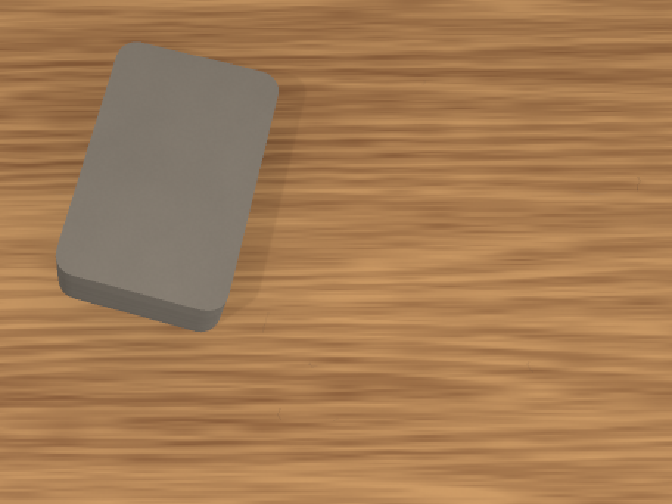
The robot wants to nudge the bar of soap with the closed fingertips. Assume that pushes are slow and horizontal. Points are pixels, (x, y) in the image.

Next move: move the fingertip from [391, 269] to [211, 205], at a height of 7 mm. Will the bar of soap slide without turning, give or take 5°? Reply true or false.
true
